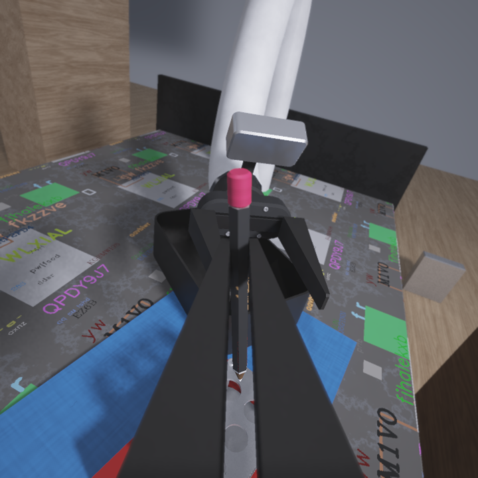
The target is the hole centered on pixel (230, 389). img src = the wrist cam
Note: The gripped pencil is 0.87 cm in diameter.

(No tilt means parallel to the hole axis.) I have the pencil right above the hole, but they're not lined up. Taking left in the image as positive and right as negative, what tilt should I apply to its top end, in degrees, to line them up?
-10°
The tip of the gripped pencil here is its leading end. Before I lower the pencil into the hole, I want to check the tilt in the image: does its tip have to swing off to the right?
No
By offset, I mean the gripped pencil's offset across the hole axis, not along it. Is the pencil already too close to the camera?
Yes
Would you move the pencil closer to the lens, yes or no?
No
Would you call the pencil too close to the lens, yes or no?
Yes
